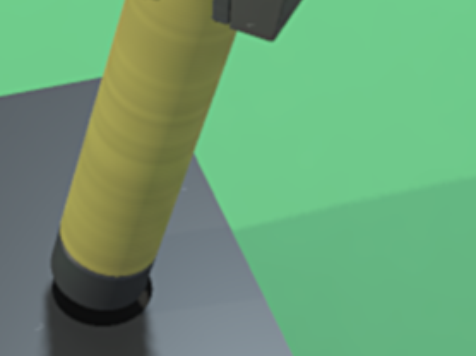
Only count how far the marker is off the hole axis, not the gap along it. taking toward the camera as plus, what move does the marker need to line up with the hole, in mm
+1 mm
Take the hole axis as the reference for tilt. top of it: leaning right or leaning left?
right
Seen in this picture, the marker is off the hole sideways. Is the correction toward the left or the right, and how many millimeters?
Toward the right, 1 mm
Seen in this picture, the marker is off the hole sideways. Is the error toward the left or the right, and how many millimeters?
Toward the left, 1 mm
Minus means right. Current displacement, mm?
1 mm
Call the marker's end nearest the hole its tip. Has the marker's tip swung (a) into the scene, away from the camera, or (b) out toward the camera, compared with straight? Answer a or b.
a
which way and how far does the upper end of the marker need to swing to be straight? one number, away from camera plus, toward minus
+6°
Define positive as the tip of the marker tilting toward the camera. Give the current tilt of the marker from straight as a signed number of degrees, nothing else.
-6
